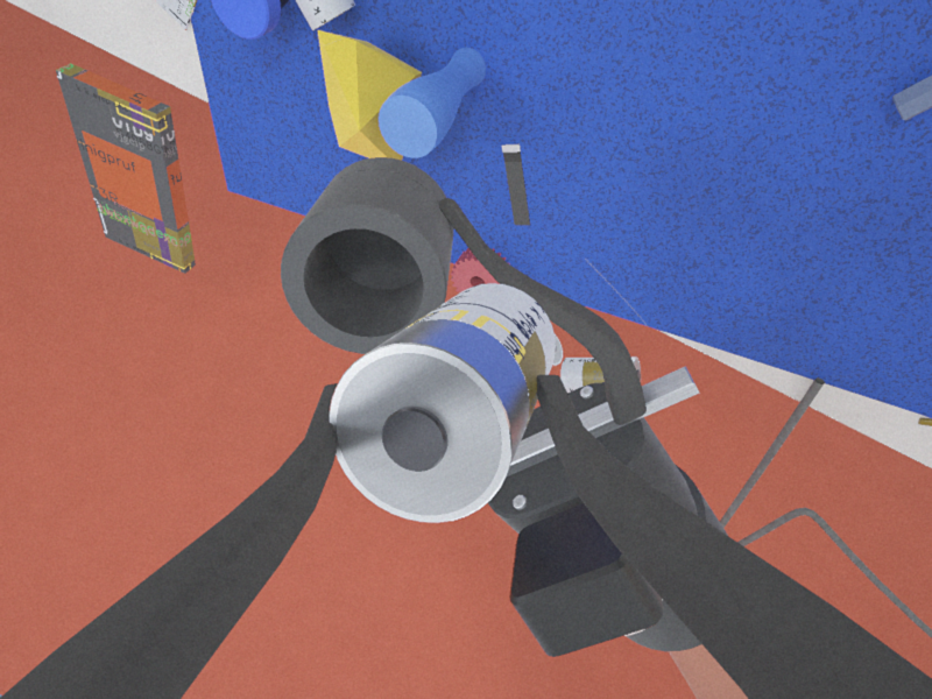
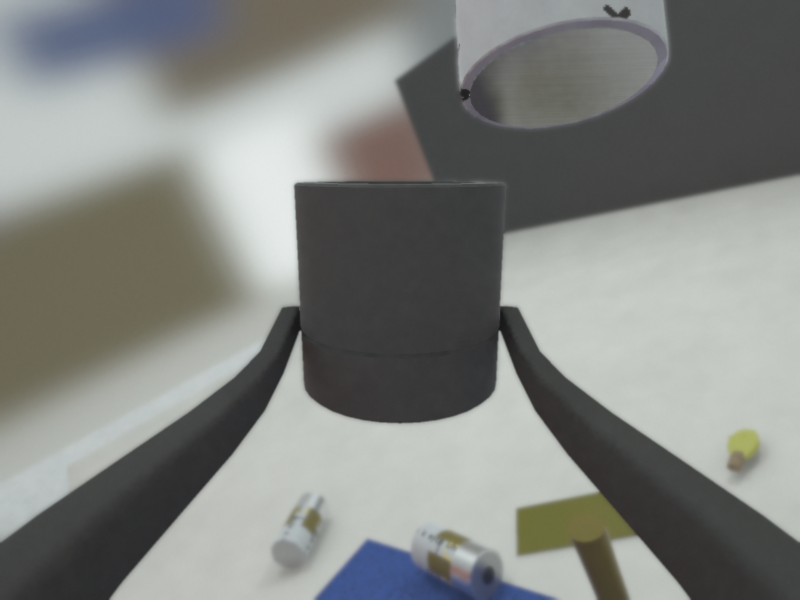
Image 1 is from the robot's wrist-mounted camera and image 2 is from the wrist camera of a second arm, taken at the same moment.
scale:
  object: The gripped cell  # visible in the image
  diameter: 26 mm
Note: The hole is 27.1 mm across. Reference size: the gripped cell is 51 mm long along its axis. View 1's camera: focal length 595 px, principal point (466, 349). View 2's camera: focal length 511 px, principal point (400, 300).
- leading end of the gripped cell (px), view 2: (558, 85)
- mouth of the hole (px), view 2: (400, 182)
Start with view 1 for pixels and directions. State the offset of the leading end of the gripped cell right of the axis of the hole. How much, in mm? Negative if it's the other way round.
30.2
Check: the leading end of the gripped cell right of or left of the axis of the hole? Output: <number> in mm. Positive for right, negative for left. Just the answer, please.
30.2
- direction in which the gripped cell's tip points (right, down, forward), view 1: [0.25, -0.26, 0.93]
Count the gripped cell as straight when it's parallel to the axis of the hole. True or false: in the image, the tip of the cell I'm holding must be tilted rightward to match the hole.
False
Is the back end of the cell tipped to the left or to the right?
left
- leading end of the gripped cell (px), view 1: (494, 344)
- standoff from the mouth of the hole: 12.8 mm
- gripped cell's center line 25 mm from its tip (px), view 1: (463, 380)
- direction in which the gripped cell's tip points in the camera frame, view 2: [0.04, 0.99, -0.12]
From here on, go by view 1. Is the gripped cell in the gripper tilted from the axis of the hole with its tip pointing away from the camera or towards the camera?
away
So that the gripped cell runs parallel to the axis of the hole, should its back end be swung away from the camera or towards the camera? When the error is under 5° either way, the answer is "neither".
away
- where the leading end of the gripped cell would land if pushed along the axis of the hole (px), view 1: (493, 314)
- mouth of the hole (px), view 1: (363, 285)
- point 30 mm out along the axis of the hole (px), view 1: (335, 359)
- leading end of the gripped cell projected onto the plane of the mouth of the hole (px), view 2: (551, 185)
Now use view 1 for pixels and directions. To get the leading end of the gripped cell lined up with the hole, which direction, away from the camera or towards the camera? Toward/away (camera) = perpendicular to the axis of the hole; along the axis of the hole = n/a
towards
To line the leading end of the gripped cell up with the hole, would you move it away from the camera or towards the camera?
towards
